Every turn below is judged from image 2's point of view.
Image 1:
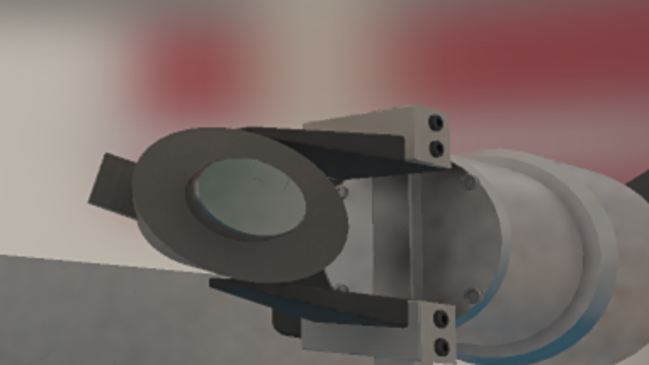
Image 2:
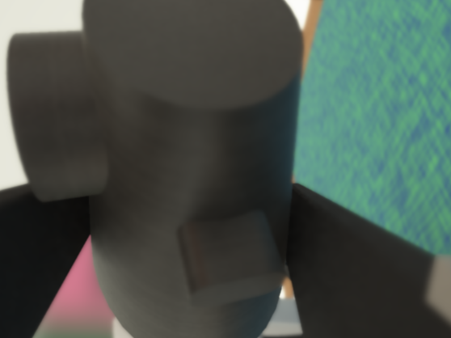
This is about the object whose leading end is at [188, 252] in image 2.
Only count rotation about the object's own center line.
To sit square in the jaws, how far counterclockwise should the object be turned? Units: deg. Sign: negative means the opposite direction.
-16
